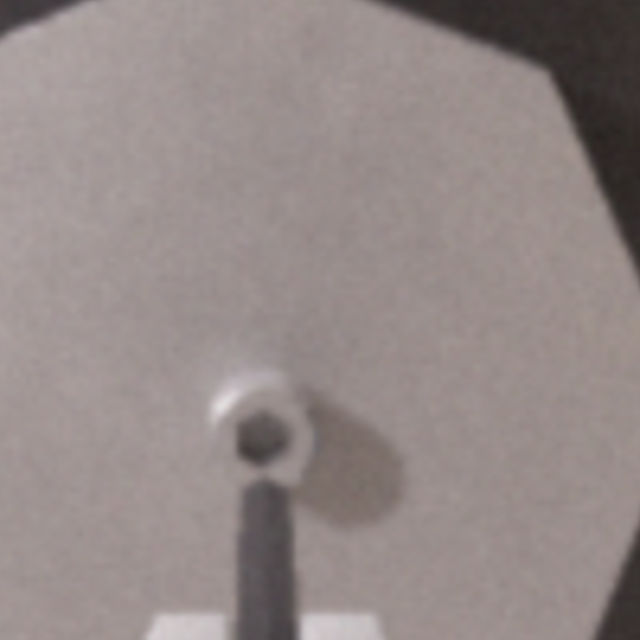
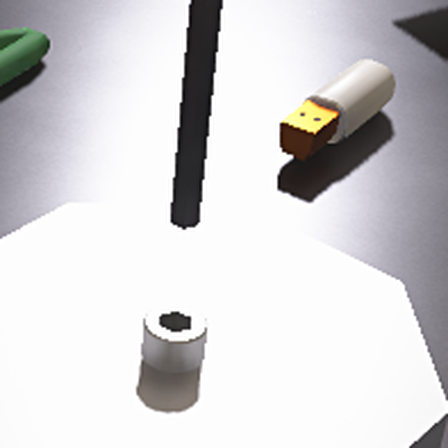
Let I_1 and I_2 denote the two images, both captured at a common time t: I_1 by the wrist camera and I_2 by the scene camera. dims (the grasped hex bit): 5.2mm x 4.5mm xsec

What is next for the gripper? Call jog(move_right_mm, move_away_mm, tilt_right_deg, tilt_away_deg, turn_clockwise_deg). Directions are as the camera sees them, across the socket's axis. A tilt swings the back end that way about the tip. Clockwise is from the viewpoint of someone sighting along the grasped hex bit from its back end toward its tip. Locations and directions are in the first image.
jog(0.0, -0.3, 0, 0, 0)

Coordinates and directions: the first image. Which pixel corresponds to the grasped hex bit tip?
(265, 504)

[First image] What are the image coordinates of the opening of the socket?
(263, 439)

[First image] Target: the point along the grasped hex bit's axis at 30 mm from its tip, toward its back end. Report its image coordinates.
(268, 630)

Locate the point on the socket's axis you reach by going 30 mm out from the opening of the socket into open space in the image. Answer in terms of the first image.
(266, 542)

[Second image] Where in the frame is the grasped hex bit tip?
(184, 221)

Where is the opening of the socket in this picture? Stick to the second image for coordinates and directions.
(175, 321)

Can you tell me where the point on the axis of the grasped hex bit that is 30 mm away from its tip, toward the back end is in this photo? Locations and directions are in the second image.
(202, 38)

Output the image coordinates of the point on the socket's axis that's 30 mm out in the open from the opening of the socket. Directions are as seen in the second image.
(192, 158)

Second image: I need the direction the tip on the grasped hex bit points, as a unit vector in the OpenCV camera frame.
[-0.05, 0.81, 0.58]

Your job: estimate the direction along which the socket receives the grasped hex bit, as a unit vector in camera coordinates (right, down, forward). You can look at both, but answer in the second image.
[-0.05, 0.81, 0.58]

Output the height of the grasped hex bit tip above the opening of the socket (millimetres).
19 mm

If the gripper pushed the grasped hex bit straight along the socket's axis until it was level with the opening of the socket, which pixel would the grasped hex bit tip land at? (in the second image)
(174, 322)

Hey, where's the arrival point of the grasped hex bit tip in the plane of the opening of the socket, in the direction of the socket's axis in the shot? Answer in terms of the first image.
(263, 442)
